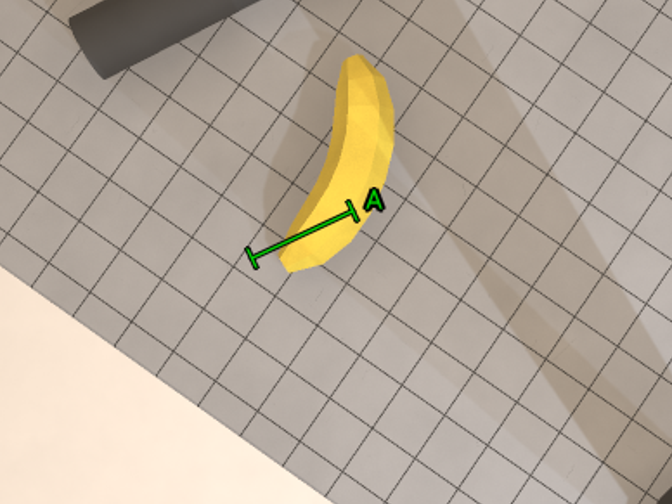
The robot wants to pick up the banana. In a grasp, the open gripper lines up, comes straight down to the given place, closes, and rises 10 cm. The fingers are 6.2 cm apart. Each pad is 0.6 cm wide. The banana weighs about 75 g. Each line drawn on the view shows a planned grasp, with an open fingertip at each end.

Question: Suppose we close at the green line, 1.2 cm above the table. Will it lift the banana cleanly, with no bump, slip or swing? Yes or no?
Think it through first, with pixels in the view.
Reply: Open fingertips: (251, 258) and (352, 211)
Way in: a finger hits the banana at (359, 195).
Answer: No
